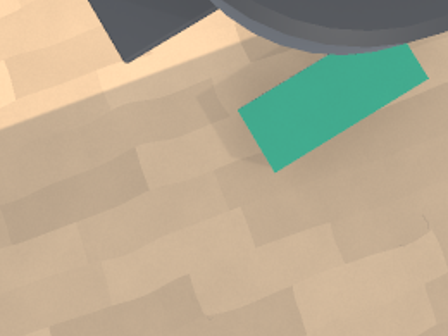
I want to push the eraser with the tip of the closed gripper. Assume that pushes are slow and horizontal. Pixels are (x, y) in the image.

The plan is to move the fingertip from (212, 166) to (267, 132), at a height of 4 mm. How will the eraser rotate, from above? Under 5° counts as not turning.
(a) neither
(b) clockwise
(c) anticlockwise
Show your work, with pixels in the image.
In the image, it goes mostly right.
The center of mass is at (331, 94).
The push's line passes through the center of mass.
Pushing right, through the center of mass, slides it with almost no turn.
Answer: a
